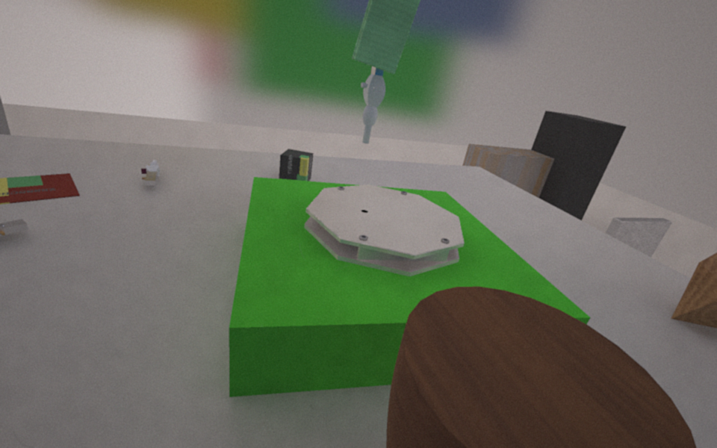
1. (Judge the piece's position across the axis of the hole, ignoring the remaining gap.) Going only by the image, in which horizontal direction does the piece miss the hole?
Leftward
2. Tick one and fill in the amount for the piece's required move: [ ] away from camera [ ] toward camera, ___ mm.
Toward camera, 6 mm
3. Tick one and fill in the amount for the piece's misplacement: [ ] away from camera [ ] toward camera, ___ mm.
Away from camera, 6 mm
